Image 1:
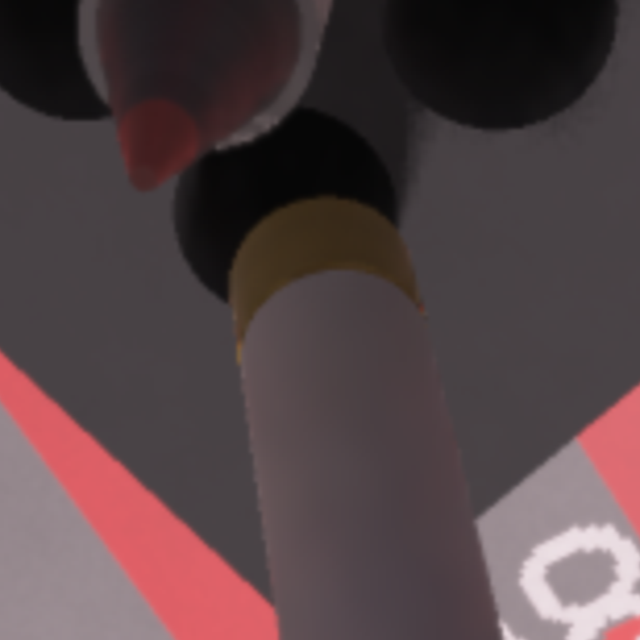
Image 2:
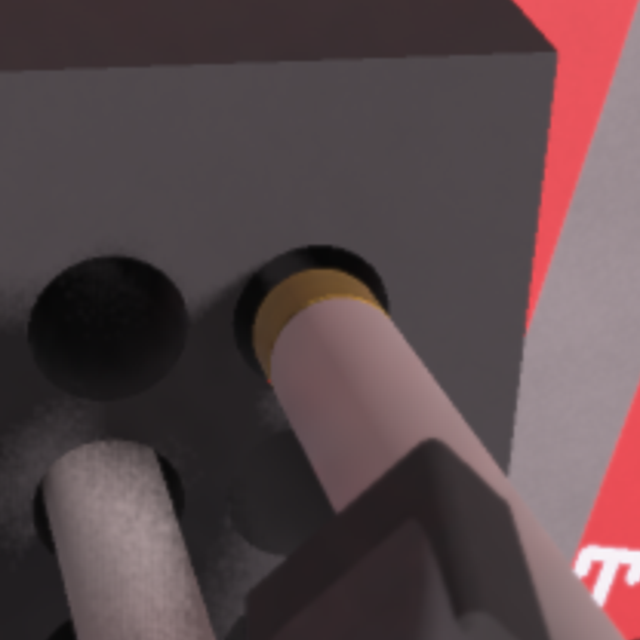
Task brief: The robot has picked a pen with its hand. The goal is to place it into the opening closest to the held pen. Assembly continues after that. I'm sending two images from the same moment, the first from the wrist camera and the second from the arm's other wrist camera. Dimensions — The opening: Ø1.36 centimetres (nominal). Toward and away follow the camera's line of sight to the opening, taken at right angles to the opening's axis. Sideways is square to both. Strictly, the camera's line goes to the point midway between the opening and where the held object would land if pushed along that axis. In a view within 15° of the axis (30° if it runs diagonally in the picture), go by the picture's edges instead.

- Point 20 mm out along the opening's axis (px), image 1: (251, 347)
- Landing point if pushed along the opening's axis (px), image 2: (297, 291)
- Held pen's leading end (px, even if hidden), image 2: (316, 329)
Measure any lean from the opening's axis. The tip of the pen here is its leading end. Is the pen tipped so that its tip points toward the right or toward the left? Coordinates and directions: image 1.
Its tip points toward the left.
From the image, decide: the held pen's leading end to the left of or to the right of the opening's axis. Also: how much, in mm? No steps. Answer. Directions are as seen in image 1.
3 mm right
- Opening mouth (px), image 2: (311, 318)
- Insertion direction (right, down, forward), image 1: [0.13, -0.55, 0.82]
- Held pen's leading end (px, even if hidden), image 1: (320, 275)
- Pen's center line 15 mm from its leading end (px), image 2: (350, 384)
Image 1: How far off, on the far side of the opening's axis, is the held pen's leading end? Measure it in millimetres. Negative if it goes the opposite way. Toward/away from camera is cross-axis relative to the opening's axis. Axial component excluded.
0
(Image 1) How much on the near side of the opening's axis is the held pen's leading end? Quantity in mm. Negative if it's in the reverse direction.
0
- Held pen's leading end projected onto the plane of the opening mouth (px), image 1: (329, 230)
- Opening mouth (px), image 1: (284, 215)
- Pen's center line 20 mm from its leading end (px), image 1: (353, 449)
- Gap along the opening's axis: 7 mm
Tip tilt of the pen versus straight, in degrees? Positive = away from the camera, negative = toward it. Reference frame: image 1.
-3°
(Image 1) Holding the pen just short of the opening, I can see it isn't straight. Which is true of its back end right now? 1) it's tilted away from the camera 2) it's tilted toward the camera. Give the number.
1
